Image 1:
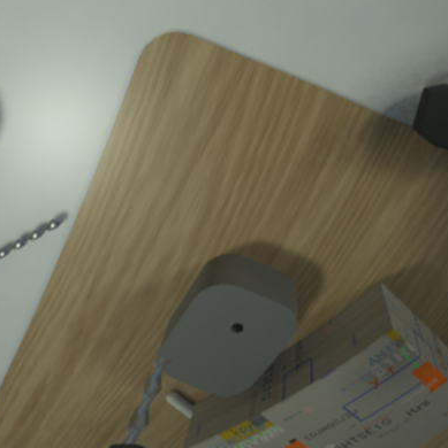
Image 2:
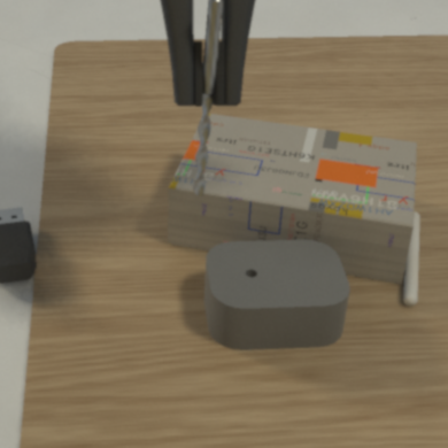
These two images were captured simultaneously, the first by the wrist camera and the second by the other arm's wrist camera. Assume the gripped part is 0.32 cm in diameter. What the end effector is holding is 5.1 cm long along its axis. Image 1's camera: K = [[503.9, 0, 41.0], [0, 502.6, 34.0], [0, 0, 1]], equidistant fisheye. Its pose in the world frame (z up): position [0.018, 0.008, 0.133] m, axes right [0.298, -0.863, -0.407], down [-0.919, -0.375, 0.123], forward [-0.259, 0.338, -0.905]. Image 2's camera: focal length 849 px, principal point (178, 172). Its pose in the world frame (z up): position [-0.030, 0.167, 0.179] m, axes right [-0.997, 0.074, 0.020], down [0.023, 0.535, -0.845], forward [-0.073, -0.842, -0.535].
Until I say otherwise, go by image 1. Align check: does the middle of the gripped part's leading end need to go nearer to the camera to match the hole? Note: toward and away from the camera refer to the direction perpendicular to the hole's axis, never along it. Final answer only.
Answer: No
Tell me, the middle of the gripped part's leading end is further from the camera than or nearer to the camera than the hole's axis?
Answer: Nearer
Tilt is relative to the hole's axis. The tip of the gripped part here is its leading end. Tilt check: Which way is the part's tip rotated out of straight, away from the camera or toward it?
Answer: The tip is rotated 2° toward the camera.
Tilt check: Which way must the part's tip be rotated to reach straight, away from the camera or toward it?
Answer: The tip must be rotated 2° away from the camera.
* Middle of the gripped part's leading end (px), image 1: (162, 360)
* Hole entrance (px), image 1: (237, 328)
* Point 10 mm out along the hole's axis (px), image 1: (233, 350)
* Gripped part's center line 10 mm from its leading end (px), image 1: (148, 398)
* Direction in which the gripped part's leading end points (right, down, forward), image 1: [0.42, -0.16, 0.89]
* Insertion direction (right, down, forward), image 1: [0.41, -0.12, 0.90]
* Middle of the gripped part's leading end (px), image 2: (198, 193)
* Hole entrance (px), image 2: (251, 273)
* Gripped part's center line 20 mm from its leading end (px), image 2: (204, 123)
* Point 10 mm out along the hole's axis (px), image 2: (253, 246)
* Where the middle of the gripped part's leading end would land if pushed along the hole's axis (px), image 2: (193, 326)
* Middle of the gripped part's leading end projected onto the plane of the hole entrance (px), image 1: (198, 246)
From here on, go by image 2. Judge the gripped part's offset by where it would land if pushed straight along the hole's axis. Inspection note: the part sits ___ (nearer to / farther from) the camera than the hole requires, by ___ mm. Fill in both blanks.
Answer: Nearer to, 25.3 mm
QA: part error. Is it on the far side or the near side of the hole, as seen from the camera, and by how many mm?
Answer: Near side, 25.3 mm
